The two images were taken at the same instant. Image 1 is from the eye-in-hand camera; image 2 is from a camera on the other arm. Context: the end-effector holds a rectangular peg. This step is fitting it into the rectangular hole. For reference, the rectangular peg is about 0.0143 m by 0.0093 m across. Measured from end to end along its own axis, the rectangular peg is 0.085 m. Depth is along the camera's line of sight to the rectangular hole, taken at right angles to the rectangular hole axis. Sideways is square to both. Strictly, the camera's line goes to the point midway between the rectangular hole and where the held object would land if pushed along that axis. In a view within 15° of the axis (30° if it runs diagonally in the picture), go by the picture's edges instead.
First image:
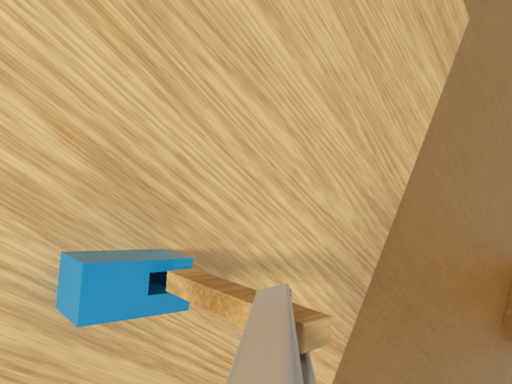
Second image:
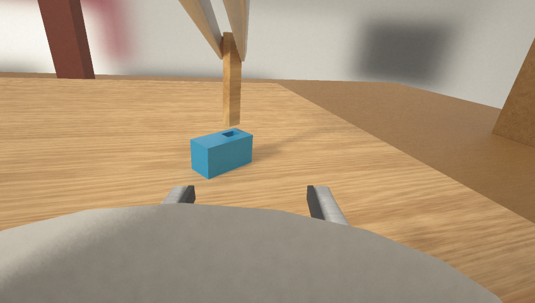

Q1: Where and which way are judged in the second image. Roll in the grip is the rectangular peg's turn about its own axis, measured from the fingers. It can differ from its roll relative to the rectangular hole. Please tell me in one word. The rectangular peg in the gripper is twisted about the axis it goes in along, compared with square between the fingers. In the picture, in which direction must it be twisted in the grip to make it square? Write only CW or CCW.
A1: CCW

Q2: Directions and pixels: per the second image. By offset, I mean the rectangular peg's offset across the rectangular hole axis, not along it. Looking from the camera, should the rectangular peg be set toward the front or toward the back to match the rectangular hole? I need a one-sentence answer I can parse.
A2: It should be set toward the front.

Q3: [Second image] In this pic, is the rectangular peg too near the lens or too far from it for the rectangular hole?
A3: Too far

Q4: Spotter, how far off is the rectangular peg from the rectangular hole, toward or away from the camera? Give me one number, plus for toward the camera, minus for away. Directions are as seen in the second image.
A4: -5 mm
